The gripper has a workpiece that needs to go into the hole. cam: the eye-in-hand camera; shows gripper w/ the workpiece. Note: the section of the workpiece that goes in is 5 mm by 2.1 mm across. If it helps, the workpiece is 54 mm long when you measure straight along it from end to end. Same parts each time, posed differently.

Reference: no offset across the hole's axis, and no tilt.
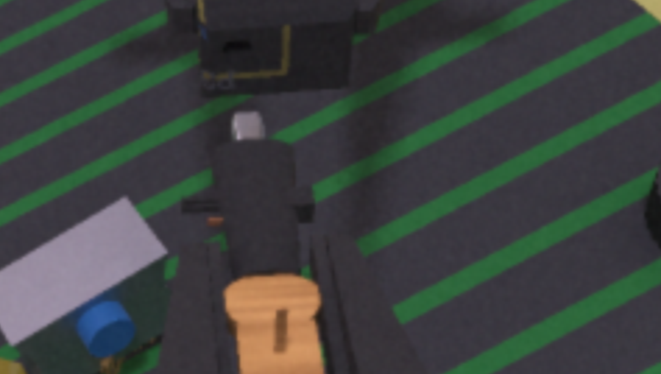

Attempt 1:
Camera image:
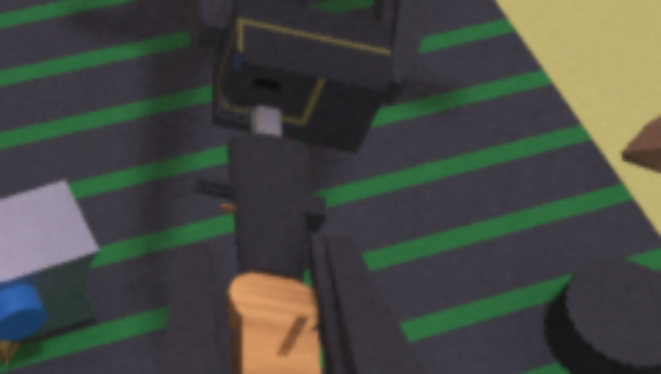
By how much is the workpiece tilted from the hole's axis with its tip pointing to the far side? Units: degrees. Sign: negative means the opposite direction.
0

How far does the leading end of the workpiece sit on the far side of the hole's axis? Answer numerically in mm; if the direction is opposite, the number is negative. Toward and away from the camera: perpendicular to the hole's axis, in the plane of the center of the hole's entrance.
0

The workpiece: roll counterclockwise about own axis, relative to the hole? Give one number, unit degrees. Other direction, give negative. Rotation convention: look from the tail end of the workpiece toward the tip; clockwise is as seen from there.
0

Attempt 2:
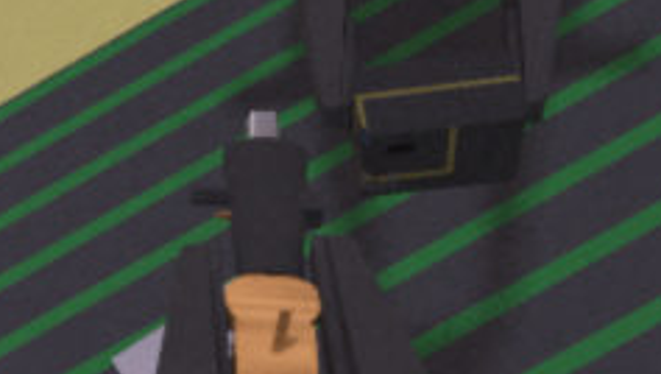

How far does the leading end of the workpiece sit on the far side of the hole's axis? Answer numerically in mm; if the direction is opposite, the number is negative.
-13

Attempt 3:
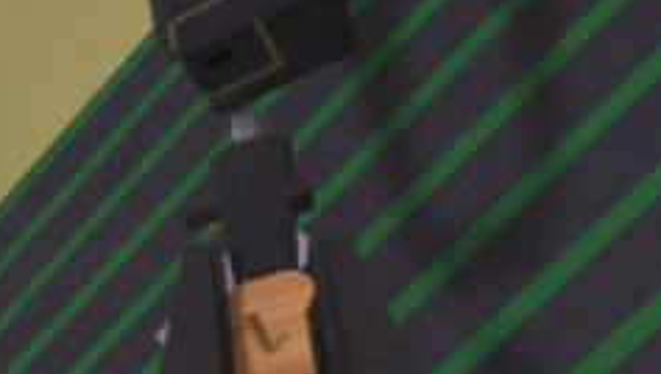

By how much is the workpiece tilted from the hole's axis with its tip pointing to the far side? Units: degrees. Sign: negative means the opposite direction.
0

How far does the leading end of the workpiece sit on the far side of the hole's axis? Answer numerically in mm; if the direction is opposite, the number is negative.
3

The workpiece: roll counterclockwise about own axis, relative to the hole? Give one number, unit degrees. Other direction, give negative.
-9

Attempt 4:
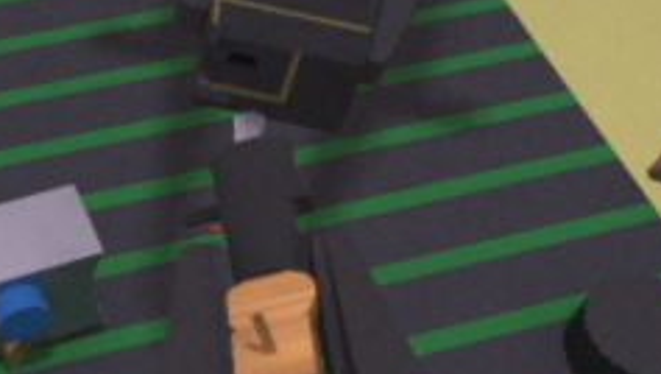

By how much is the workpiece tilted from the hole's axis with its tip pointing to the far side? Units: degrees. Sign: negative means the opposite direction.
-1

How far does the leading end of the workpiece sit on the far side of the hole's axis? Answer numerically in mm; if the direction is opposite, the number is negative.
4

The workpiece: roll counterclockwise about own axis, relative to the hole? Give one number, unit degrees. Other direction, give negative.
30

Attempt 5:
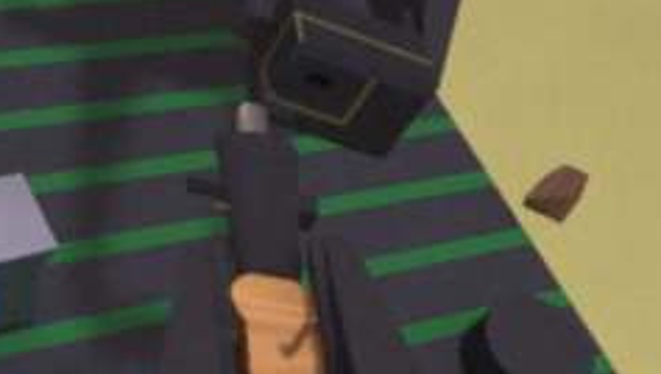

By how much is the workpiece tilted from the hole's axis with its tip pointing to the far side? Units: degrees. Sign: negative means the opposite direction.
-3

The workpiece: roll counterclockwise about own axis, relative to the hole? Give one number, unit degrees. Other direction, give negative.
8
